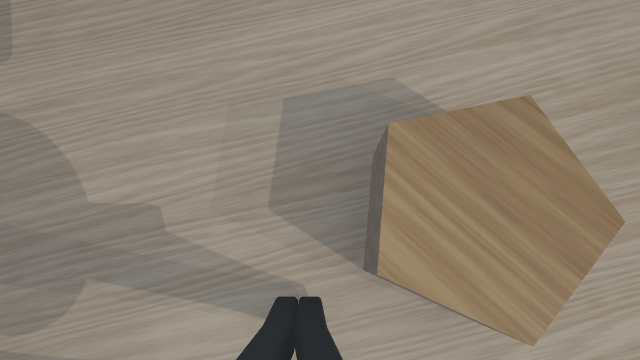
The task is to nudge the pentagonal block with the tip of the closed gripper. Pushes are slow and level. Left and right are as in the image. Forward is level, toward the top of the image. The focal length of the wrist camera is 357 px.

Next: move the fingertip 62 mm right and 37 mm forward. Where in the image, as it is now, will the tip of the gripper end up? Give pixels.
[447, 218]

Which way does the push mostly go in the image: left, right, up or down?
right

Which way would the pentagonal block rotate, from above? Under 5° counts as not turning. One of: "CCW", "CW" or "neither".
neither
